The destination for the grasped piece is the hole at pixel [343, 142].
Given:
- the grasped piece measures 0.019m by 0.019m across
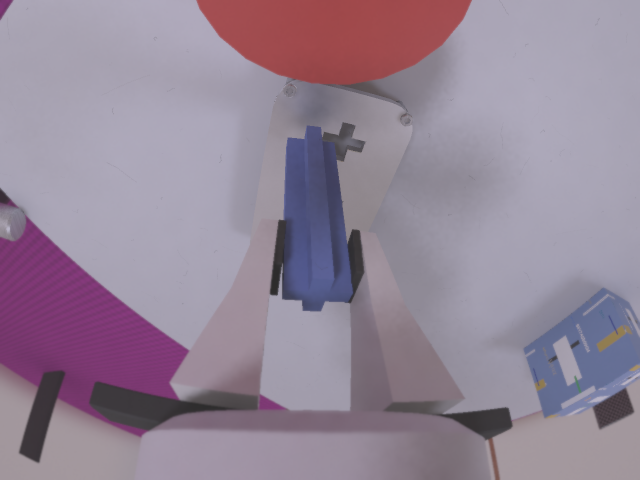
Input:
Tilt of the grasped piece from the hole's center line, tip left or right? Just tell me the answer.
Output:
left
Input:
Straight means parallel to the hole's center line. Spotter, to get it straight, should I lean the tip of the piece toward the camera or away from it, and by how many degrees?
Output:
Away from the camera, 9°
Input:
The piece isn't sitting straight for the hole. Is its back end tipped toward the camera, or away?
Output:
Away
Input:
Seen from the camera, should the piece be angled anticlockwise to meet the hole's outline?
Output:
No
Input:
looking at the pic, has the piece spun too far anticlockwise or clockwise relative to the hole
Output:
anticlockwise
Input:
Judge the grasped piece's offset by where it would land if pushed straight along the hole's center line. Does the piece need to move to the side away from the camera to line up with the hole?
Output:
Yes
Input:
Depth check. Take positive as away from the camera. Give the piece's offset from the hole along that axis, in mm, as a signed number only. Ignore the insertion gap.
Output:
-7.2
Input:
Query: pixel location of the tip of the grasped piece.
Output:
(310, 145)
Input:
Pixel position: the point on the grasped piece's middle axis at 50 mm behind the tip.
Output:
(314, 244)
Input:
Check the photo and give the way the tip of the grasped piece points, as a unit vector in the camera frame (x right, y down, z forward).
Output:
[-0.05, -0.79, 0.61]
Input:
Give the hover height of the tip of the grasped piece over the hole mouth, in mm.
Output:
14.4 mm
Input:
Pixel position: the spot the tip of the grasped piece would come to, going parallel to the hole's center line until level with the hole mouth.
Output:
(310, 130)
